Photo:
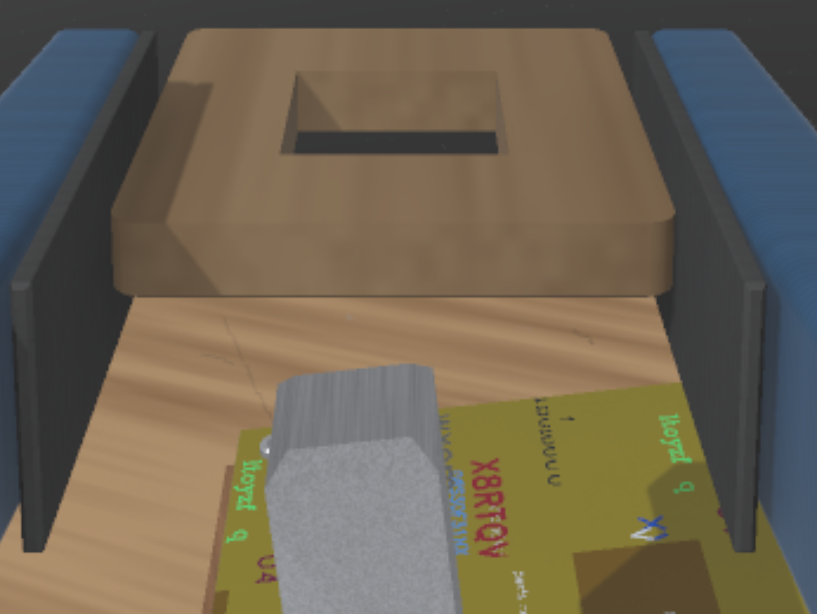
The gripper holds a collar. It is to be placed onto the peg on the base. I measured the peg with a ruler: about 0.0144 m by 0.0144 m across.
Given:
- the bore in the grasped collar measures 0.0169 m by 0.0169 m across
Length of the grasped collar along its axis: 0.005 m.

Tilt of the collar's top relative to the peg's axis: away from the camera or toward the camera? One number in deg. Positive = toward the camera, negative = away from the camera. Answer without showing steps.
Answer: -1

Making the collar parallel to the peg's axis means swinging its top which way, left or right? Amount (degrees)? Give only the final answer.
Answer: left, 7°

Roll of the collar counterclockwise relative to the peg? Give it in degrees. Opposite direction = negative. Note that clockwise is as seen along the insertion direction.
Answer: -1

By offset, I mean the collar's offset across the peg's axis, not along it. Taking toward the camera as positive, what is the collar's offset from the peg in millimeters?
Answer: 6.4 mm

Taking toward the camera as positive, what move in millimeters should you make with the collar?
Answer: -6.4 mm

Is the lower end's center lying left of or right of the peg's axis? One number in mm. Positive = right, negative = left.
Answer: +6.1

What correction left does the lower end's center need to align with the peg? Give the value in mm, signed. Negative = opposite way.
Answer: +6.1
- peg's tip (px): (350, 404)
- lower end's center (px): (395, 174)
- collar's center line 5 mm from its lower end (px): (395, 115)
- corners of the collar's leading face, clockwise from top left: (191, 84), (603, 84), (677, 299), (108, 299)
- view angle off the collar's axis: 65°
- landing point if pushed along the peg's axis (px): (428, 440)
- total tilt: 7°
